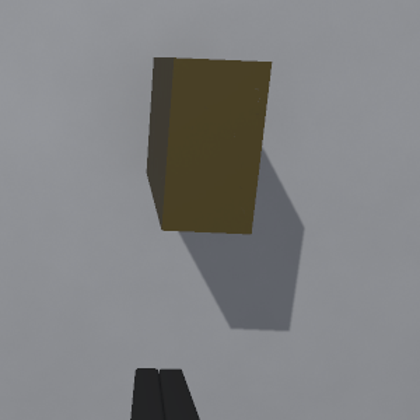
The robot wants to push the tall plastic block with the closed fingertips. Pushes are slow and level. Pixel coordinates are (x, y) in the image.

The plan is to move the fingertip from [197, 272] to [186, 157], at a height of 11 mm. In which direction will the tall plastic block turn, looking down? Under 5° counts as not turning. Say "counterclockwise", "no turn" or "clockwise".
no turn
